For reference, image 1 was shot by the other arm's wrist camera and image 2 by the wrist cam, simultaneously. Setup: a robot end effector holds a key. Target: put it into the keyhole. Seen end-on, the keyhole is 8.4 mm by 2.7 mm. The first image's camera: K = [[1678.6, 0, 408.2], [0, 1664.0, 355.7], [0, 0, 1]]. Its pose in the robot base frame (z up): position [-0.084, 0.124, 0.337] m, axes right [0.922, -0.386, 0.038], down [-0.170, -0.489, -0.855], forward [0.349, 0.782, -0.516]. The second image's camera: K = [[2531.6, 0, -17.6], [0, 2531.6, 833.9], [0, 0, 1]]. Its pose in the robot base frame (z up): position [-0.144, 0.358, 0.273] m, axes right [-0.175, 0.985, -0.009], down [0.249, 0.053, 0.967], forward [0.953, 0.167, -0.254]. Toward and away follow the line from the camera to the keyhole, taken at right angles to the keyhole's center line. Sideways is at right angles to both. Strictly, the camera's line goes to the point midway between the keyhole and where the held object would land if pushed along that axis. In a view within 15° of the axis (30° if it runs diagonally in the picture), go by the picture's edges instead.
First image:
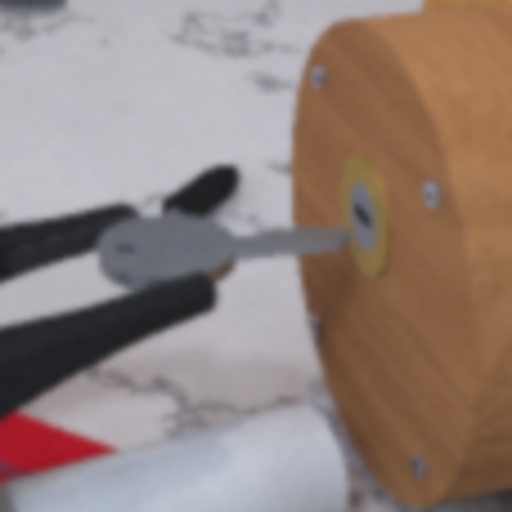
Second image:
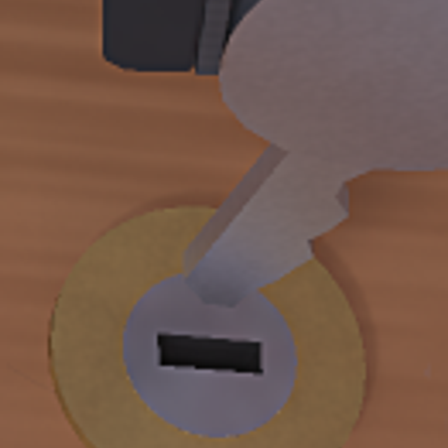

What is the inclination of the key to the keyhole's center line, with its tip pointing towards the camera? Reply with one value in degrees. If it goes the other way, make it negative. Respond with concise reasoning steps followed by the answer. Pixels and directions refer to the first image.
If it were straight, the key would be seen about 71° from end-on
It's seen about 77° from end-on
Its rear end leans 77 - 71 = 6° farther from the camera, so its tip points closer to the camera
=> 6

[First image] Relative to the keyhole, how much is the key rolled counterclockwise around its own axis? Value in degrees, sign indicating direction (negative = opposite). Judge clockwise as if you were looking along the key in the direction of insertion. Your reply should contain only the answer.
0

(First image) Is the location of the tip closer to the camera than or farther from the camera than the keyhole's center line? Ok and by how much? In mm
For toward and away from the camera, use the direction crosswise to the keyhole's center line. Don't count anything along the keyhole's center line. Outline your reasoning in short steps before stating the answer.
The first image: tip at (348, 235), keyhole at (363, 216)
The second image: tip at (218, 291), keyhole at (210, 353)
Let g be the gap along the axis, d the offset away from the first image's camera, and s the offset downward in the first image
s ≈ 3.3 mm
In the first image it looks 3.6 mm out along the axis: 0.94 g + 0.34 d = 3.6
In the second image it looks 4.3 mm out along the axis: 0.49 g + 0.74 d + 0.47 s = 4.3
Solving: g = 3.3 mm, d = 1.6 mm
=> farther, 1.6 mm

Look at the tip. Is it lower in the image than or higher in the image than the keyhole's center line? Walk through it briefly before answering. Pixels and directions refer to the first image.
Tip at (348, 235), keyhole at (363, 216)
Gap along the axis ≈ 3.3 mm
Pushed straight in, it lands at (363, 233)
Its miss has a component of 16.4 px down in the image
Scale that way ≈ 4.92 px/mm
Offset = 16.4 / 4.92 = 3.3 mm
=> lower

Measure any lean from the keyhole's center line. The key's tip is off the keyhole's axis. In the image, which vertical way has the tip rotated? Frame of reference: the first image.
Down

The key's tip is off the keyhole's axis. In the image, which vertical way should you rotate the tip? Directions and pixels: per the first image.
Up
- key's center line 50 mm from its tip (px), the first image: (98, 259)
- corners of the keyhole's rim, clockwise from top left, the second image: (157, 333), (261, 342), (262, 374), (158, 365)
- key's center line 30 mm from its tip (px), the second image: (388, 91)
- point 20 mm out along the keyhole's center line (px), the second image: (284, 231)
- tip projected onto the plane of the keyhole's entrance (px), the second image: (207, 310)
